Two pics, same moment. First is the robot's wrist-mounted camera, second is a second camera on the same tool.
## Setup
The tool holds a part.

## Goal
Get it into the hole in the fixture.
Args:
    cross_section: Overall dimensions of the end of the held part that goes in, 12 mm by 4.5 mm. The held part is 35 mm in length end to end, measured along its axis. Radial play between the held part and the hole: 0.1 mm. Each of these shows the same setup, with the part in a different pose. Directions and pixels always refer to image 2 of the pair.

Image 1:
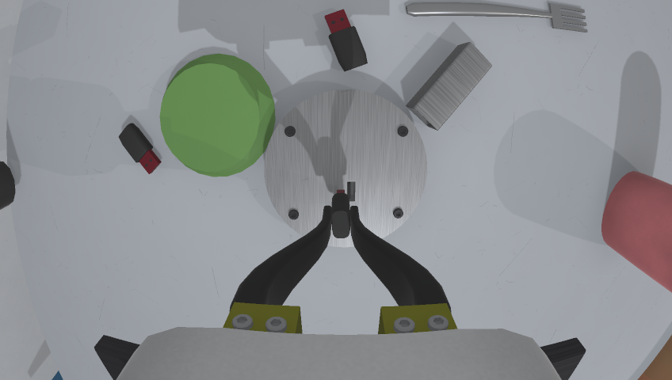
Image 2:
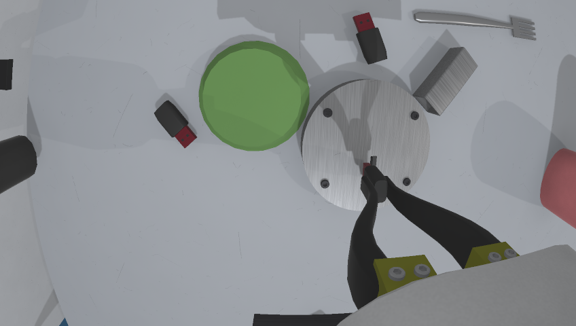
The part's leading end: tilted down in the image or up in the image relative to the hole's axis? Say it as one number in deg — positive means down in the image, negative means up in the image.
0
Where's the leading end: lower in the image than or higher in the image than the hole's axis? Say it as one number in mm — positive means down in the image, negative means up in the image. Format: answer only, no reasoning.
4
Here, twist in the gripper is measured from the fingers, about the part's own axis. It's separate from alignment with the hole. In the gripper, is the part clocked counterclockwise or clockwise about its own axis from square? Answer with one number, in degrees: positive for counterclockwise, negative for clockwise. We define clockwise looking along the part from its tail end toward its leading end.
2
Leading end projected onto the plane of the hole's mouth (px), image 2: x=364, y=169

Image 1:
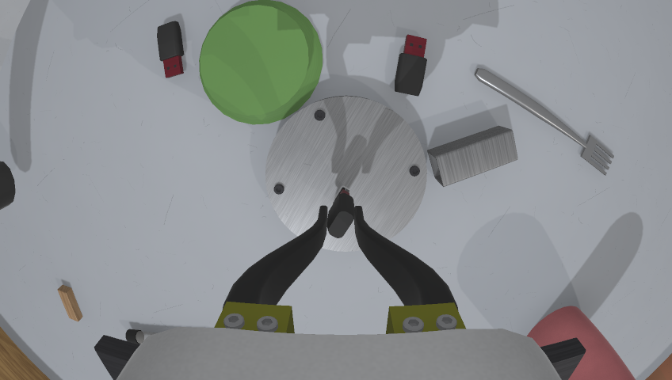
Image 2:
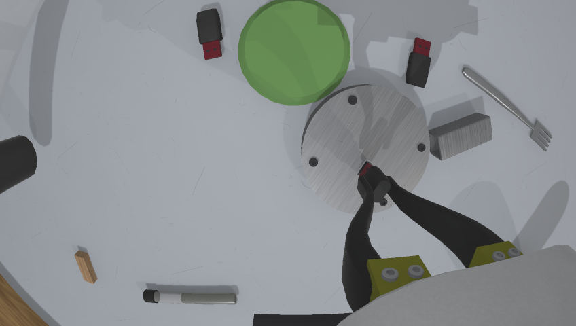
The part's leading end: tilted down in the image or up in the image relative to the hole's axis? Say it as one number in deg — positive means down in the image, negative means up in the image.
0
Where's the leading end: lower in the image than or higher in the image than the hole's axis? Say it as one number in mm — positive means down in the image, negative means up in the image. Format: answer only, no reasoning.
0
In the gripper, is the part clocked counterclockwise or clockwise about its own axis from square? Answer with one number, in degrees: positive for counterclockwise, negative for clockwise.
-30
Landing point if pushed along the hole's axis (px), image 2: x=364, y=168
